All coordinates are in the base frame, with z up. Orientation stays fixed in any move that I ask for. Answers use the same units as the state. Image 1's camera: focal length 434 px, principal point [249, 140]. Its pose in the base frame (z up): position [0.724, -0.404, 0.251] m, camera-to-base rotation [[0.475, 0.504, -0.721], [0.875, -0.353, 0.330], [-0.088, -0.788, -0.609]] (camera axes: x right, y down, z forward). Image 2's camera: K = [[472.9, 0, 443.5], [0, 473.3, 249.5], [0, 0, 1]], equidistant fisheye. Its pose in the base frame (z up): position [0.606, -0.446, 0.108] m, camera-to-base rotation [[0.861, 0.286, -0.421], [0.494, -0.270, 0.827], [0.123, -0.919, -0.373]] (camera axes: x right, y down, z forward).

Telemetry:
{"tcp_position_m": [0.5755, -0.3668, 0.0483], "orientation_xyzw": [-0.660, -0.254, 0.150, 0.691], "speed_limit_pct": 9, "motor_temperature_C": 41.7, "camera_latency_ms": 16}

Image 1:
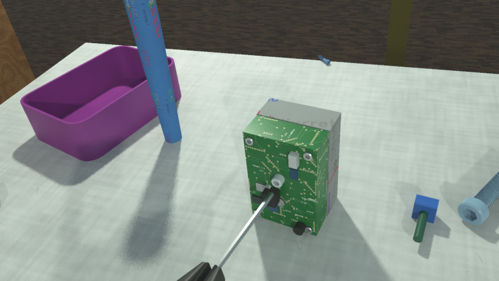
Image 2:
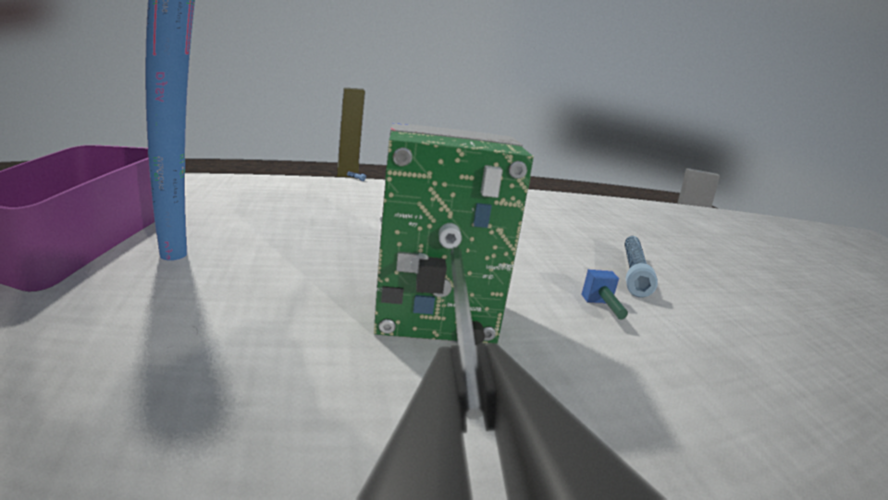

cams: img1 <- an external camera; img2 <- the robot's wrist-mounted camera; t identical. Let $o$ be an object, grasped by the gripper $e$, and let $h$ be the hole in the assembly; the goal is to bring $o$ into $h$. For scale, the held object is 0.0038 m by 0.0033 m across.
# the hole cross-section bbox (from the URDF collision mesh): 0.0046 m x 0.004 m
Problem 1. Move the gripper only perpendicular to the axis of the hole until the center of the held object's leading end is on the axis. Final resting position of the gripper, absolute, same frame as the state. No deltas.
[0.5744, -0.3675, 0.0491]
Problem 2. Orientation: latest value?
[-0.660, -0.254, 0.150, 0.691]
